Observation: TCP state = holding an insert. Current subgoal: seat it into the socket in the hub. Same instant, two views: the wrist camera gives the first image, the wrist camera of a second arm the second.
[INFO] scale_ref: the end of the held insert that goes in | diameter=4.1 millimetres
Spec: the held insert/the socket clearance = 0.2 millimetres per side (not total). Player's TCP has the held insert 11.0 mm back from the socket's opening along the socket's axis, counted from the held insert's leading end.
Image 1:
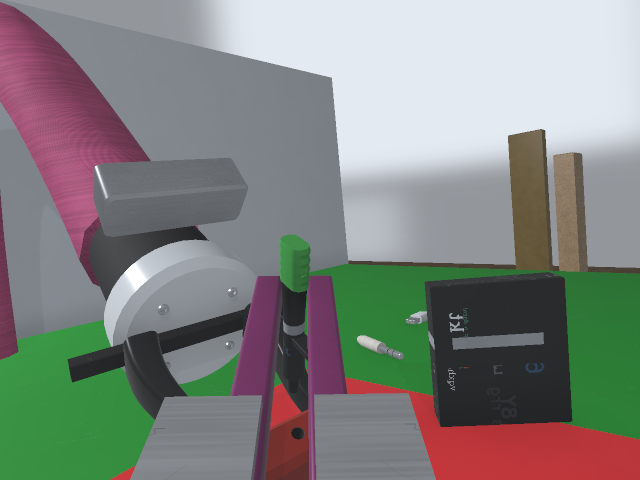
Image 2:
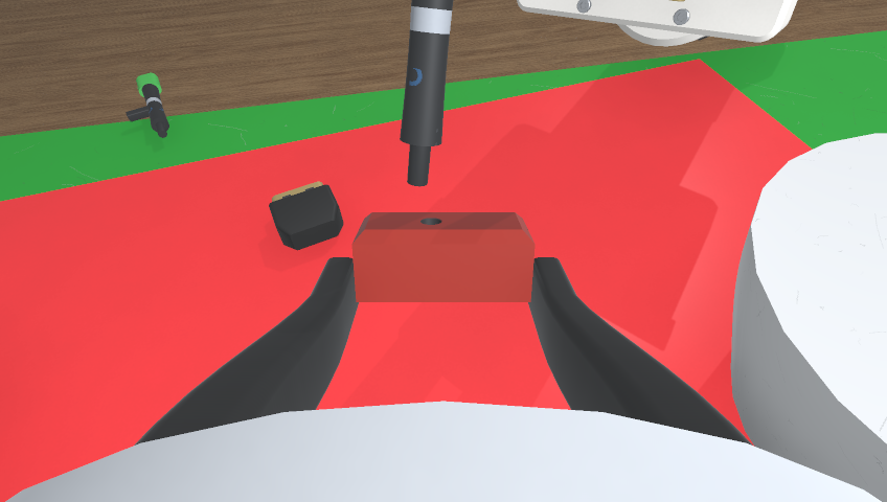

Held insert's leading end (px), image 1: (293, 388)
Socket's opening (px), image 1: (298, 433)
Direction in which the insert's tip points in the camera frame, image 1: [-0.04, 0.88, 0.47]
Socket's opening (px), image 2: (431, 221)
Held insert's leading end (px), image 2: (417, 183)
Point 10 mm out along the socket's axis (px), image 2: (430, 177)
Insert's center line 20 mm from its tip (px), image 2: (426, 76)
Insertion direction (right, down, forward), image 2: [0.00, 0.93, 0.37]
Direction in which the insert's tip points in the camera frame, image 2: [-0.10, 0.89, 0.43]
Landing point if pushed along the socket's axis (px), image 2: (418, 236)
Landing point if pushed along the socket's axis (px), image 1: (289, 410)
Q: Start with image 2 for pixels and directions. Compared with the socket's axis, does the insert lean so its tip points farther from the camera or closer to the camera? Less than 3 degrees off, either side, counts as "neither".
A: Farther
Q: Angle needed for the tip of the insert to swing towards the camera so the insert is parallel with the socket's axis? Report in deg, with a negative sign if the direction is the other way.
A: +4.2
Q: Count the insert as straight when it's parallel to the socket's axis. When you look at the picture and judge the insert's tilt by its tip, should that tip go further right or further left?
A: The tip should go further right.
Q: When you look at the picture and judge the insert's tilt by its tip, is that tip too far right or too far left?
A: The tip is too far left.
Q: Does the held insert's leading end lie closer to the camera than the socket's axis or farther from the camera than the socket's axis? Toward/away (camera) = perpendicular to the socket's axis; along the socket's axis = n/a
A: Closer
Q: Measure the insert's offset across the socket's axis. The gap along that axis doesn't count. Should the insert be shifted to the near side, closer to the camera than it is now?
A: No
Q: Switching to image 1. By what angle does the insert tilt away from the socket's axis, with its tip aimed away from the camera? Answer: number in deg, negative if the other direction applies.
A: +0.9
